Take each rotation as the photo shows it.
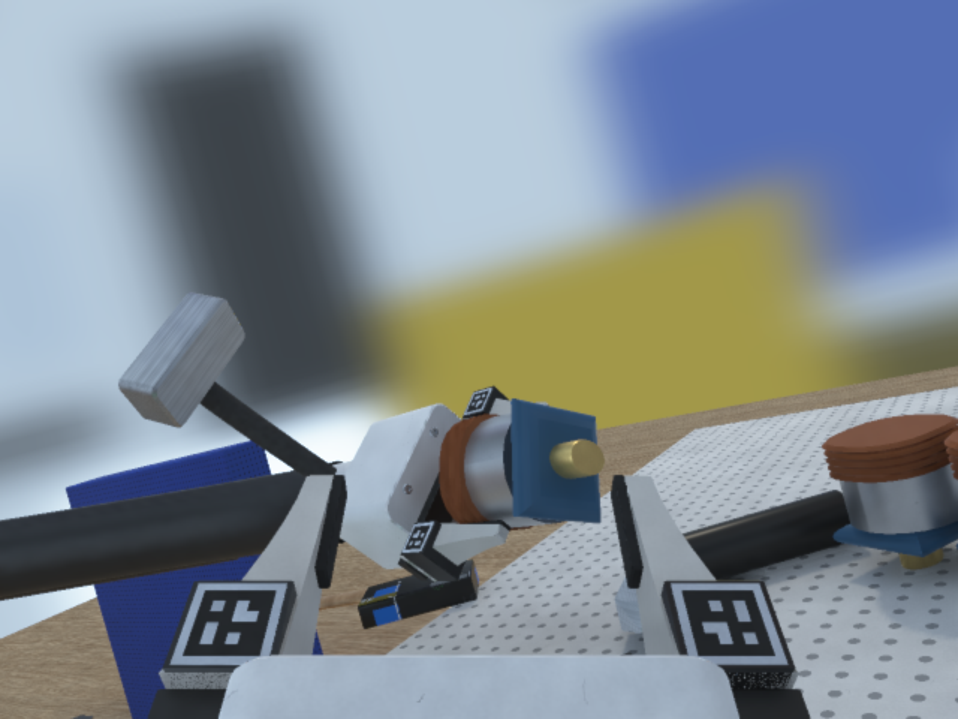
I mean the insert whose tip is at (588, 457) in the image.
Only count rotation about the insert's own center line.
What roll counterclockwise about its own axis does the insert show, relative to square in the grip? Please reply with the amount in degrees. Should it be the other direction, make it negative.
+28
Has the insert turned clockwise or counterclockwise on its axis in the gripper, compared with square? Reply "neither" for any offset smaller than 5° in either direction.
counterclockwise
